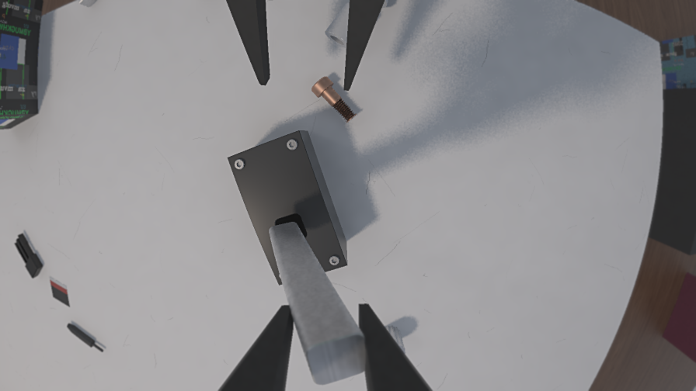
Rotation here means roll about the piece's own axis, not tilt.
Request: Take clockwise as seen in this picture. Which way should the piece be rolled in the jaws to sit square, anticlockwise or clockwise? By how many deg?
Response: 7° clockwise
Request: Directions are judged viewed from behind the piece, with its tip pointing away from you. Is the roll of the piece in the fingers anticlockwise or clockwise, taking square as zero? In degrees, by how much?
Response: 7° anticlockwise
